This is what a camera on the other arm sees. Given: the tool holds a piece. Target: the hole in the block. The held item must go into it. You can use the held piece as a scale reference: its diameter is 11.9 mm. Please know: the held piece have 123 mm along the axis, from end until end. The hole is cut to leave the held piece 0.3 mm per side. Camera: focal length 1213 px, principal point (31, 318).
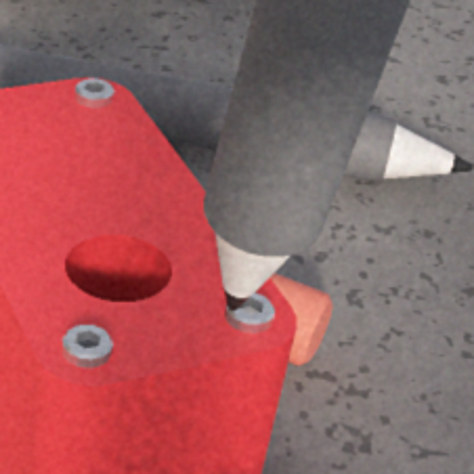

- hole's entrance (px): (118, 267)
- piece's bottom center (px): (232, 306)
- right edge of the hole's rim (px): (171, 275)
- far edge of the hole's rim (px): (124, 235)
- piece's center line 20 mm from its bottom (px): (274, 175)
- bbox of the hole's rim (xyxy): [64, 234, 171, 302]
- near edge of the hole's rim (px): (111, 301)
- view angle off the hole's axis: 51.3°
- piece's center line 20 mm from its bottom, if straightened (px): (262, 150)
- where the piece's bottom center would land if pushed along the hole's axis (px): (228, 328)
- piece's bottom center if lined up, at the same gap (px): (120, 246)

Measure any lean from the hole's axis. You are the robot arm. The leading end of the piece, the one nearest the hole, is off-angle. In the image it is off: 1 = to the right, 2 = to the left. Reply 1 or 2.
2

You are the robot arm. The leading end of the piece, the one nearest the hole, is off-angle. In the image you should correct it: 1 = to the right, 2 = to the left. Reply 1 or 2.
1

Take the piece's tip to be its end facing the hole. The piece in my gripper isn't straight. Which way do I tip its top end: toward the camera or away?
Away from the camera.

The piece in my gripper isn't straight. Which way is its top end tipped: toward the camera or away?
Toward the camera.

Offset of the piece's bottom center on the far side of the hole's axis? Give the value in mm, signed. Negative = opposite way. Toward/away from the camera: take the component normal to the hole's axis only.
-7.8

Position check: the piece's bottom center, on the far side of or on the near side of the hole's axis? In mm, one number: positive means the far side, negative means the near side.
-7.8
